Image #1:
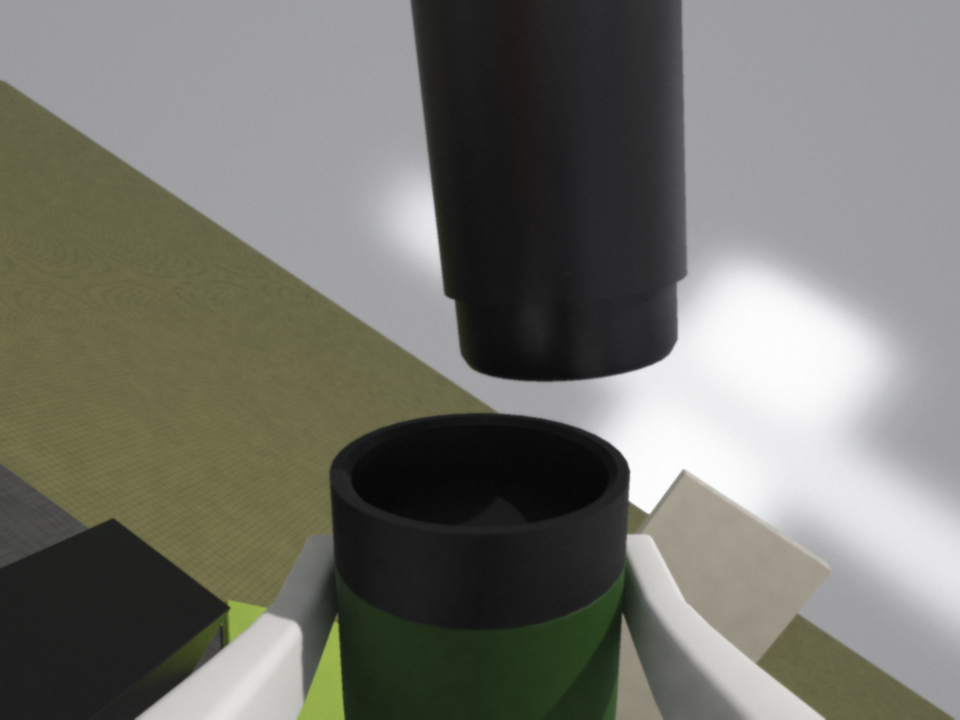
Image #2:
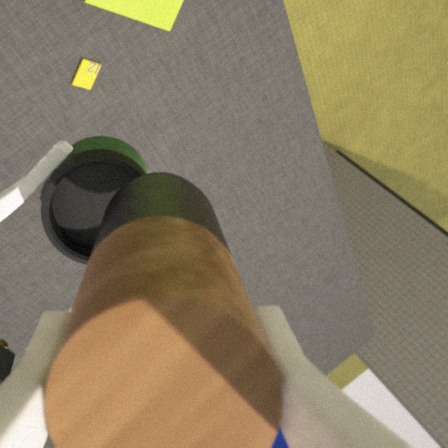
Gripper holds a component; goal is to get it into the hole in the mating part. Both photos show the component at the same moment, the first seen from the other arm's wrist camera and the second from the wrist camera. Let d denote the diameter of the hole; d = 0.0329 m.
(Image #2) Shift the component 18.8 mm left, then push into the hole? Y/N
No. Tilt the component's back end 4.3° right and 3.8° to the far side, pivoting on its tip. Then make that move, and push it straight in.
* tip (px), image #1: (567, 350)
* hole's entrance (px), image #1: (479, 461)
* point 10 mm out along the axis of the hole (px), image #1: (479, 386)
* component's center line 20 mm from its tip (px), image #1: (557, 209)
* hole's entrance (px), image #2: (99, 213)
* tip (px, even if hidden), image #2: (159, 219)
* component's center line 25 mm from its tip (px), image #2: (160, 247)
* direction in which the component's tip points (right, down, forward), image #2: [-0.01, -0.21, 0.98]
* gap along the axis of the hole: 11.2 mm
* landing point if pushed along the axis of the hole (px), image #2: (156, 207)
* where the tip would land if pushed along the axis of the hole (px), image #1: (565, 423)
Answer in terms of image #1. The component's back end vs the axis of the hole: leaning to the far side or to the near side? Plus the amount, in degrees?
1.1° to the near side
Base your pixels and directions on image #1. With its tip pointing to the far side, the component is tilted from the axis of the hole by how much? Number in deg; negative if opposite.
1.1
